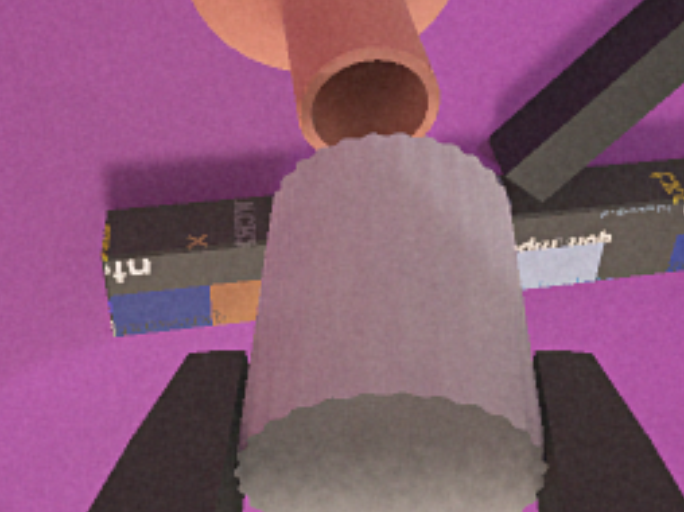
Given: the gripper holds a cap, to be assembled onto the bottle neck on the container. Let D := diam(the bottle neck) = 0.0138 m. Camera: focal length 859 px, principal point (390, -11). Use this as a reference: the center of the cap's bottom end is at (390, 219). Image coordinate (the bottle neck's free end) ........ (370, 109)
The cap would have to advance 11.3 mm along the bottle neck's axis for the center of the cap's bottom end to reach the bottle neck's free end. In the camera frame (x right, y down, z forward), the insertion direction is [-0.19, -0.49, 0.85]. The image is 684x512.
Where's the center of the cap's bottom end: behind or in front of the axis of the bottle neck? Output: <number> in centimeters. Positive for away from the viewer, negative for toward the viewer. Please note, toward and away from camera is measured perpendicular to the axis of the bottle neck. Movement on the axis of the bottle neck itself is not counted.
0.31
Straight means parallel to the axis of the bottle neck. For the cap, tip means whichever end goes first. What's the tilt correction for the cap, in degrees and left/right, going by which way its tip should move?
12° left
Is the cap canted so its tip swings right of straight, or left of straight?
Right
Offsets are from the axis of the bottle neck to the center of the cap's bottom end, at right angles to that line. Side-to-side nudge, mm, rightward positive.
0.8 mm
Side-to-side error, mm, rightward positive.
-0.8 mm
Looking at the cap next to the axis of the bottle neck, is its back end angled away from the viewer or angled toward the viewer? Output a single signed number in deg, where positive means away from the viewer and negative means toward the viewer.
3
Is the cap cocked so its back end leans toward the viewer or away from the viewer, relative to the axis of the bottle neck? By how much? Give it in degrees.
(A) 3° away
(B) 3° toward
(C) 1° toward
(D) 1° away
A
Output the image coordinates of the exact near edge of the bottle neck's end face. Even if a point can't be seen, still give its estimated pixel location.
(355, 51)
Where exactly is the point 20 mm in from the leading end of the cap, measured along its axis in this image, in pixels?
(391, 456)
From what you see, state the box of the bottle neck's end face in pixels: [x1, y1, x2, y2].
[298, 48, 440, 165]
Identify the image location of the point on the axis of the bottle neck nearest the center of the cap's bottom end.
(392, 191)
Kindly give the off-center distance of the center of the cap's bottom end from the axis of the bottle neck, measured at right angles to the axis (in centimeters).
0.32 cm
